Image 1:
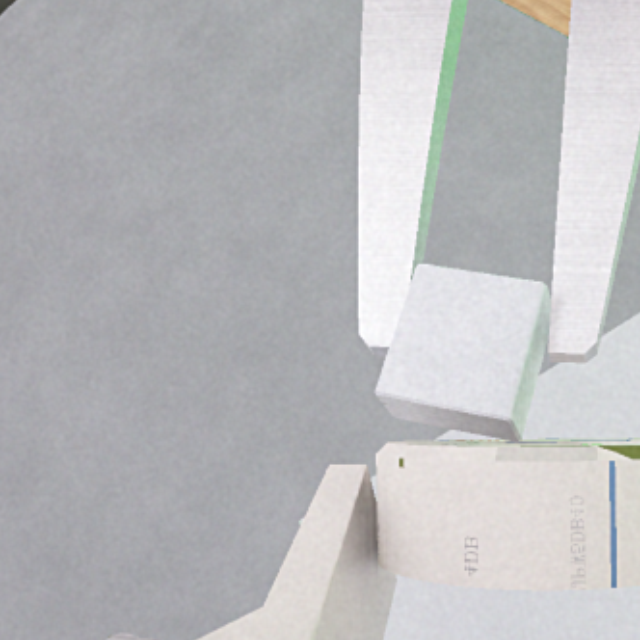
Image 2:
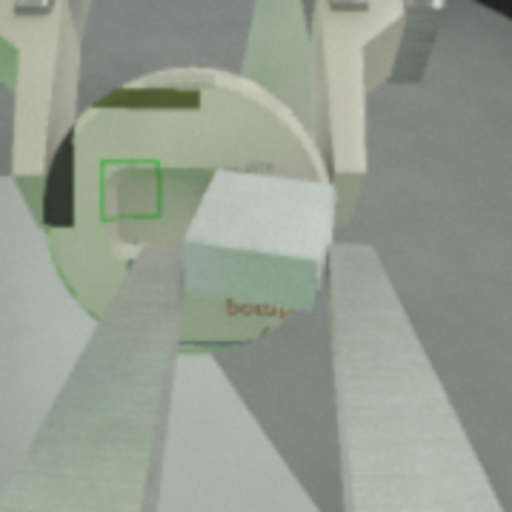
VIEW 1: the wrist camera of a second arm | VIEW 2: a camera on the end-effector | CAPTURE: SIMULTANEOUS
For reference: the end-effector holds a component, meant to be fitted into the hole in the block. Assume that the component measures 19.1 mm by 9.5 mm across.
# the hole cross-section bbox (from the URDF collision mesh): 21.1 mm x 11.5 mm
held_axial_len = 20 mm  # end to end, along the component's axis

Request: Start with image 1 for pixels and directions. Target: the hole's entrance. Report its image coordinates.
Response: [561, 442]
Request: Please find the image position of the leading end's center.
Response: [447, 419]
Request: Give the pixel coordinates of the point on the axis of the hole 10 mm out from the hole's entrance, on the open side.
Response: [560, 368]
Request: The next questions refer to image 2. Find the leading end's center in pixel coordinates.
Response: [274, 201]
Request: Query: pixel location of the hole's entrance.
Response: [181, 215]
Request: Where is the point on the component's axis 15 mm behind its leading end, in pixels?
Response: [256, 256]
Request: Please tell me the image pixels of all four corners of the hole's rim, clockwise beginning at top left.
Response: [116, 178], [247, 181], [245, 250], [117, 247]
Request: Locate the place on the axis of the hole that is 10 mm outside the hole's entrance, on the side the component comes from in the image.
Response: [176, 230]
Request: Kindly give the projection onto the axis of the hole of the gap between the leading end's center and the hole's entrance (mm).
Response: 3
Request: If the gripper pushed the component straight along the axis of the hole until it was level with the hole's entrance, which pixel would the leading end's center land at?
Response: [273, 197]
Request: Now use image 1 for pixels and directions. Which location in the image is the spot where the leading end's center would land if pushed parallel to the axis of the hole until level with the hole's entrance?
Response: [448, 442]
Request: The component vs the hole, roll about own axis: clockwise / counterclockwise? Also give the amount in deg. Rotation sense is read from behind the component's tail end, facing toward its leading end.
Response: 3° clockwise
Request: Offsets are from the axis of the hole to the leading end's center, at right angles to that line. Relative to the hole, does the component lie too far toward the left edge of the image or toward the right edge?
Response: It lies too far toward the left edge.
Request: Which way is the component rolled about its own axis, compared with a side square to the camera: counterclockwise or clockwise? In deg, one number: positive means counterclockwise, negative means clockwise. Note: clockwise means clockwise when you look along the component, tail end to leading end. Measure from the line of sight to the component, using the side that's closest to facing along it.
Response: -18
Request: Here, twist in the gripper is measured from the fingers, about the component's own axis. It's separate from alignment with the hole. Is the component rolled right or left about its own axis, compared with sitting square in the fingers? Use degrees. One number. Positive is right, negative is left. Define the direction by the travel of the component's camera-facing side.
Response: -3
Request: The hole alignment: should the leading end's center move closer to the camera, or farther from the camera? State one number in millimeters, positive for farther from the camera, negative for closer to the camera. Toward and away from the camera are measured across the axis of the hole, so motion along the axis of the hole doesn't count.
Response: 1
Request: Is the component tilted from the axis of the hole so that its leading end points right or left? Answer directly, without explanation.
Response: Left
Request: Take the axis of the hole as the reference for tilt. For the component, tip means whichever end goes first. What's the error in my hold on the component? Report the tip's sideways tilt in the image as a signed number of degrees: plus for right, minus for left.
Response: -15°
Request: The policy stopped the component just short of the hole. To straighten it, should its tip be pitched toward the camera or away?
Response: Its tip should be pitched away from the camera.
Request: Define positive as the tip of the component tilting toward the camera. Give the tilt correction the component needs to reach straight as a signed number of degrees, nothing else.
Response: -18
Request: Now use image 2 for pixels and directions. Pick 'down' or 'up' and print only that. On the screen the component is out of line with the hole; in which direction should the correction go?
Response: down
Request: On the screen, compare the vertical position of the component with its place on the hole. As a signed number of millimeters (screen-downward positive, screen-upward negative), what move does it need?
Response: +3 mm
